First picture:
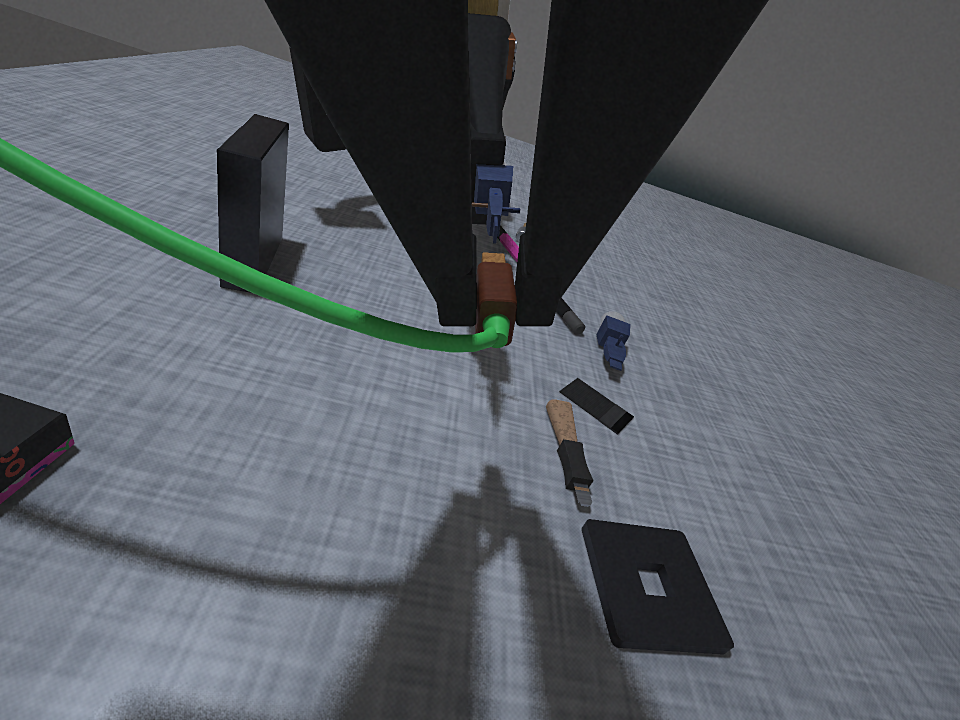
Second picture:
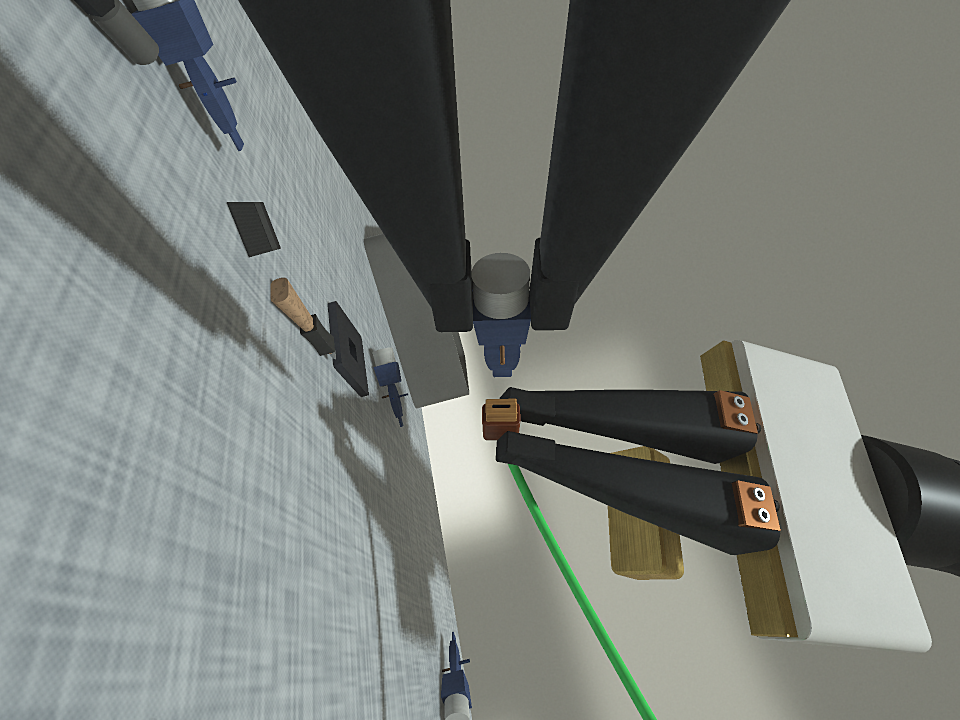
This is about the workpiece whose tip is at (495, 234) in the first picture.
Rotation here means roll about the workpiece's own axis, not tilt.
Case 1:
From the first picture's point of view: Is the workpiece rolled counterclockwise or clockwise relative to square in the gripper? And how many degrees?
Counterclockwise, 0.4°
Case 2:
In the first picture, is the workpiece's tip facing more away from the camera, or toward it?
Toward
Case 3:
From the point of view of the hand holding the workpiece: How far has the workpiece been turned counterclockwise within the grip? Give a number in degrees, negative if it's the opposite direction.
-0.4
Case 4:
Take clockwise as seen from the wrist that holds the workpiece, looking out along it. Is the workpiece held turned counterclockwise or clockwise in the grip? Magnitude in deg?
Clockwise, 0.4°
